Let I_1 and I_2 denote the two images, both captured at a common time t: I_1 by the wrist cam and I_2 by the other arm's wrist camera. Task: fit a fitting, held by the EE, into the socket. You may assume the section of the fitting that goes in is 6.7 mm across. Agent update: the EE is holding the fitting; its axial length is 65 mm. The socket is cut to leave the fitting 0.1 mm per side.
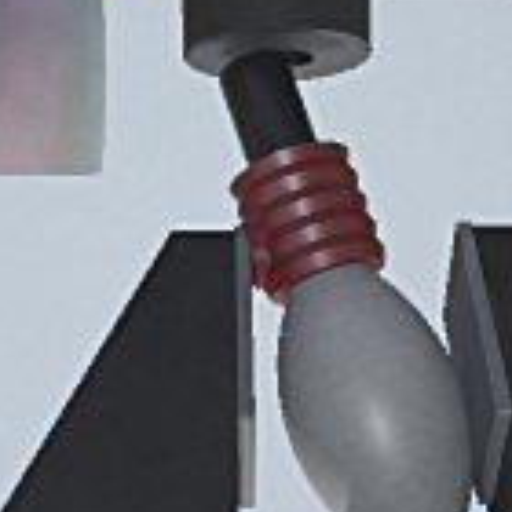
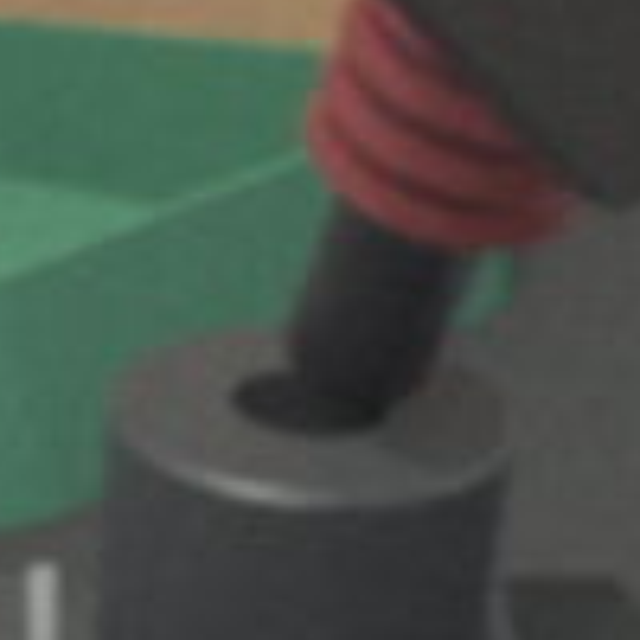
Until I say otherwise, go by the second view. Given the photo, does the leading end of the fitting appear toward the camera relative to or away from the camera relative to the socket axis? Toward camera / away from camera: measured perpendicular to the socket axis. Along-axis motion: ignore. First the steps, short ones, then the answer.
The second view: leading end at (354, 355), socket at (310, 402)
The first view: leading end at (252, 68), socket at (277, 59)
Let g be the gap along the axis, d the offset away from the second view's camera, and s the offset to the right in the second view
s ≈ 1.6 mm
In the second view it looks 2.2 mm out along the axis: 0.91 g + 0.42 d = 2.2
In the first view it looks -2.3 mm across the axis (right is positive): -0.99 d + 0.11 s = -2.3
Solving: g = 1.3 mm, d = 2.5 mm
Answer: Away
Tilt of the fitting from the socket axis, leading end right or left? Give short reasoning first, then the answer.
Leading end at (354, 355)
10 mm back along its center line: (432, 172)
If it were straight, that would be at (380, 131)
The difference has a component of 55.5 px right
At about 24.91 px/mm, that's 55.5 / 24.91 = 2.2 mm
Its back end leans asin(2.2 / 10) = 13° that way, so its leading end points left
Answer: Left
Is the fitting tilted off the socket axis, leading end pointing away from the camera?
Yes
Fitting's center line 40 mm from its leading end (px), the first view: (400, 483)
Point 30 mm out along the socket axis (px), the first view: (283, 381)
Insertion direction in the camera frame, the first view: [-0.01, -1.00, 0.08]
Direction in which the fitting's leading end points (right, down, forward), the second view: [-0.19, 0.63, 0.75]
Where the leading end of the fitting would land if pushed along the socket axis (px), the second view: (350, 382)
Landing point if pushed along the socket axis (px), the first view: (252, 54)
